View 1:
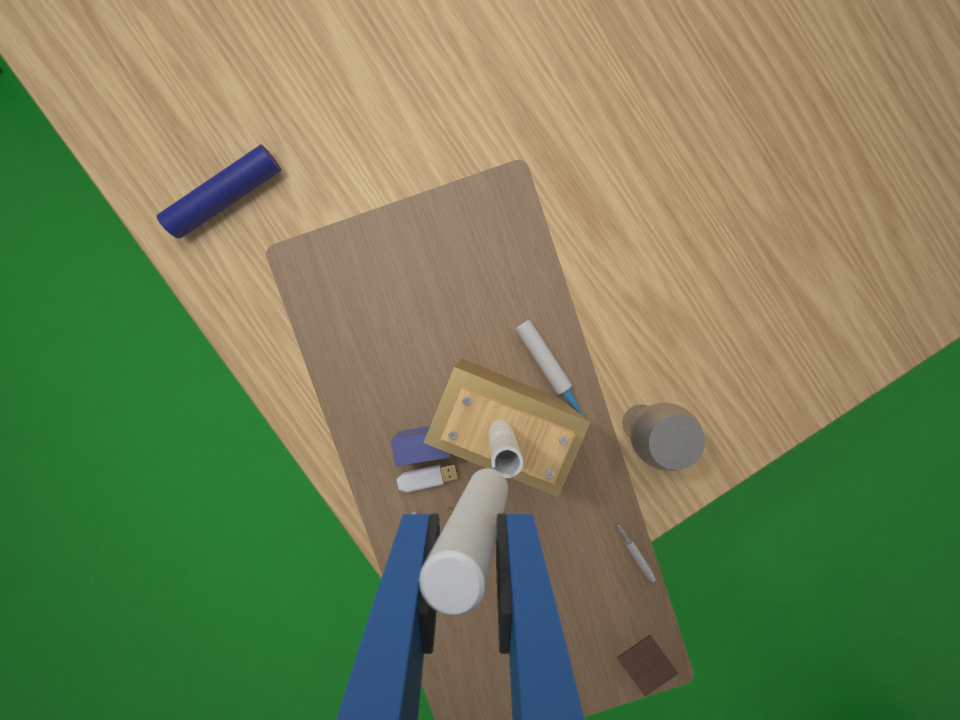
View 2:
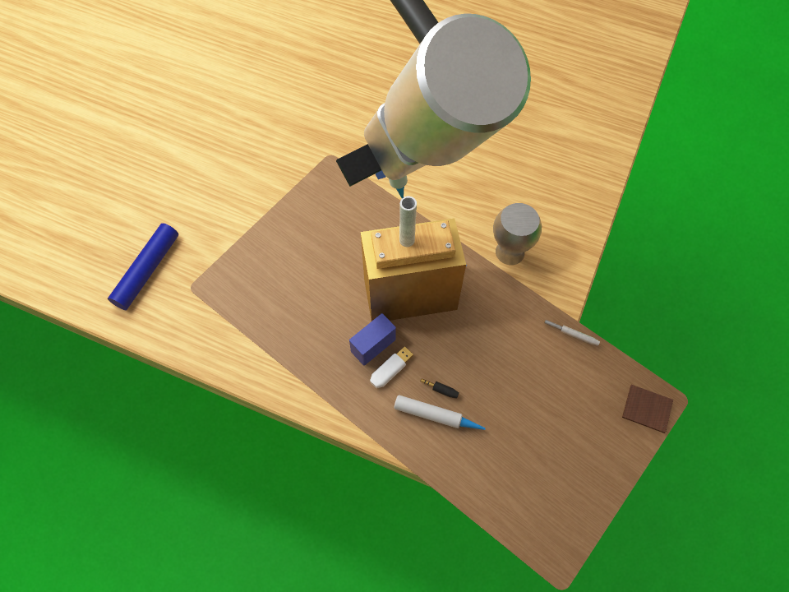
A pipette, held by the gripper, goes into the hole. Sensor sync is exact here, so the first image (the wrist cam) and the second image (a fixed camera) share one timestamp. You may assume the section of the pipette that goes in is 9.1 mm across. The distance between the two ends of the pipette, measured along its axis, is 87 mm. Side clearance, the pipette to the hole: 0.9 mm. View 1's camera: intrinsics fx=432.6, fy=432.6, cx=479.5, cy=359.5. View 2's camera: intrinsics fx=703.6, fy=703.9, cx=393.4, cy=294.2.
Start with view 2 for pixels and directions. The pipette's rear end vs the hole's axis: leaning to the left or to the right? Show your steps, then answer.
Tip at [402, 197]
20 mm back along its center line: [399, 184]
If it were straight, that would be at [402, 182]
The difference has a component of 3.5 px to the left
At about 1.3 px/mm, that's 3.5 / 1.3 = 2.7 mm
Its rear end leans asin(2.7 / 20) = 8° that way, so its tip points to the right
Final answer: left
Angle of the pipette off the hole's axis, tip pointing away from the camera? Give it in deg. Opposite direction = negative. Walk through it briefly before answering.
Tip at [402, 197]
20 mm back along its center line: [399, 184]
If it were straight, that would be at [402, 182]
The difference has a component of 1.3 px nearer to the camera
At about 1.08 px/mm, that's 1.3 / 1.08 = 1.2 mm
Its rear end leans asin(1.2 / 20) = 3° that way, so its tip points further from the camera
Final answer: 3
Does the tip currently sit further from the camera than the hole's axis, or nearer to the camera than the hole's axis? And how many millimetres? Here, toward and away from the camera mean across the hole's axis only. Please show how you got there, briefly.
View 2: tip at [402, 197], hole at [408, 203]
View 1: tip at [495, 468], hole at [507, 462]
Let g be the gap along the axis, d the offset away from view 2's camera, and s the offset to the right in view 2
s ≈ -4.9 mm
In view 2 it looks 4.4 mm out along the axis: 0.55 g + 0.83 d + 0.01 s = 4.4
In view 1 it looks 1.4 mm out along the axis: 0.29 g - 0.66 d + 0.69 s = 1.4
Solving: g = 11.4 mm, d = -2.2 mm
Final answer: 2.2 mm nearer
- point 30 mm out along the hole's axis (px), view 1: [512, 486]
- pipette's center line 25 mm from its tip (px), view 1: [488, 488]
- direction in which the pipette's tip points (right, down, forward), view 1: [0.14, -0.03, 0.99]
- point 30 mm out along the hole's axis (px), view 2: [409, 181]
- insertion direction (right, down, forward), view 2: [0.00, 0.44, 0.90]
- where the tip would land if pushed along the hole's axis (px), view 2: [402, 205]
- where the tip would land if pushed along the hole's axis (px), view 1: [494, 460]
